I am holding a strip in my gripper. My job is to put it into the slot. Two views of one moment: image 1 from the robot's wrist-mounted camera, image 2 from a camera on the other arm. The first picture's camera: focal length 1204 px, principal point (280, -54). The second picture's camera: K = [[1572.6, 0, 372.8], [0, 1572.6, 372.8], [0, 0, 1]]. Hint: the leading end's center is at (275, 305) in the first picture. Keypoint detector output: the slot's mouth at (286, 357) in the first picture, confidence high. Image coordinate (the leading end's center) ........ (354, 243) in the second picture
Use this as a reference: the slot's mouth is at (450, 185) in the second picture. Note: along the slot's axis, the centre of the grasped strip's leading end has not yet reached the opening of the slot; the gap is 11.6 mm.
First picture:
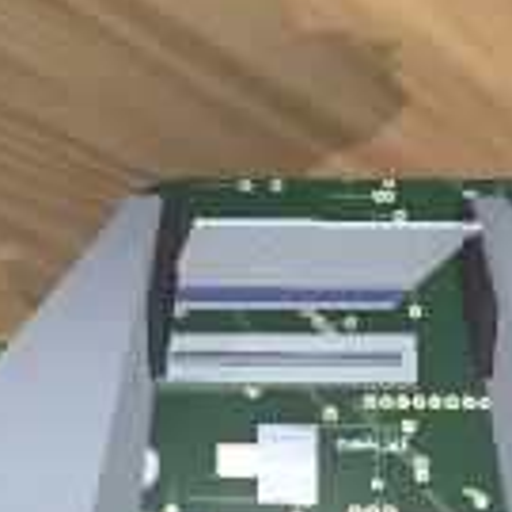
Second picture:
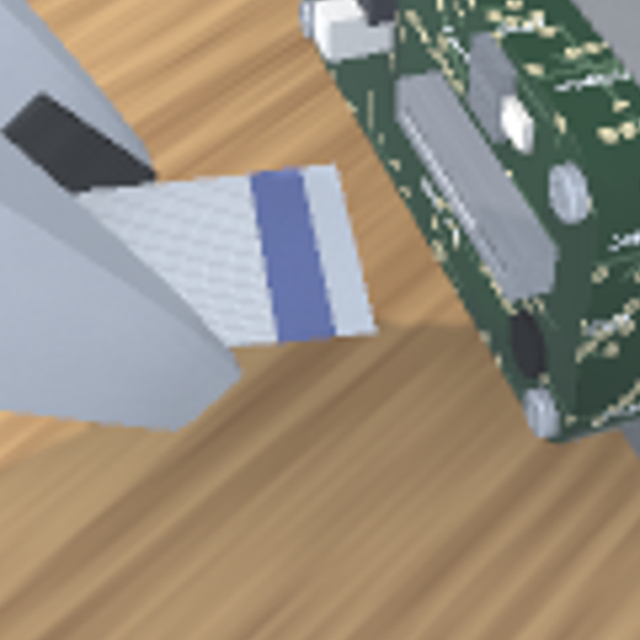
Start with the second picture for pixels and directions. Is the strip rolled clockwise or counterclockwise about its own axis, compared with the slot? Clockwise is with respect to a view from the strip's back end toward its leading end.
Counterclockwise
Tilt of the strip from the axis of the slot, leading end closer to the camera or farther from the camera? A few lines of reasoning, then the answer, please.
If it were straight, the strip would be seen about 76° from end-on
It's seen about 84° from end-on
Its back end leans 84 - 76 = 8° farther from the camera, so its leading end points closer to the camera
=> Closer
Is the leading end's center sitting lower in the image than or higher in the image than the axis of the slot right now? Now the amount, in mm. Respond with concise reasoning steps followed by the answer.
Leading end at (354, 243), slot at (450, 185)
Gap along the axis ≈ 11.6 mm
Pushed straight in, it lands at (453, 219)
Its miss has a component of 34.4 px down in the image
Scale that way ≈ 9.2 px/mm
Offset = 34.4 / 9.2 = 3.7 mm
=> Lower, 3.7 mm
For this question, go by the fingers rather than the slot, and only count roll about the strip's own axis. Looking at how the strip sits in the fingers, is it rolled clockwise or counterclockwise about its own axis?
Counterclockwise
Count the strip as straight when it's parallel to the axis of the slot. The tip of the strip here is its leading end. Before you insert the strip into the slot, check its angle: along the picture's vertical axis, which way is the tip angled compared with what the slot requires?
Down
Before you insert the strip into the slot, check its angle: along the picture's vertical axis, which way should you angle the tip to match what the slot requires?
Up
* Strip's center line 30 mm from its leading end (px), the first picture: (332, 235)
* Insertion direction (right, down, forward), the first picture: [0.00, 0.48, 0.88]
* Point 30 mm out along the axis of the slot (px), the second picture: (182, 246)
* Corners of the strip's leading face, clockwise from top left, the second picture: (335, 165), (374, 323), (374, 330), (336, 171)
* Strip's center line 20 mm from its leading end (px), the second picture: (168, 263)
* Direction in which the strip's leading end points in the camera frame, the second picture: [0.99, -0.12, 0.11]
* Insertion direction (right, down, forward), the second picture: [0.94, -0.24, 0.24]
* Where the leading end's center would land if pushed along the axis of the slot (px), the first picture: (276, 325)
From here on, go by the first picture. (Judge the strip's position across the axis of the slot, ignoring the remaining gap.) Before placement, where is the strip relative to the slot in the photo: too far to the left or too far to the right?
It's too far to the left.
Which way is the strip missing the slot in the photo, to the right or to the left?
It's missing it to the left.
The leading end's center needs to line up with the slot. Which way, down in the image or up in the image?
Down
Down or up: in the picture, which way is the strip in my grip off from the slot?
up
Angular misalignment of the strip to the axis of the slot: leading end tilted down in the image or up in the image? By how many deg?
Down, 1°
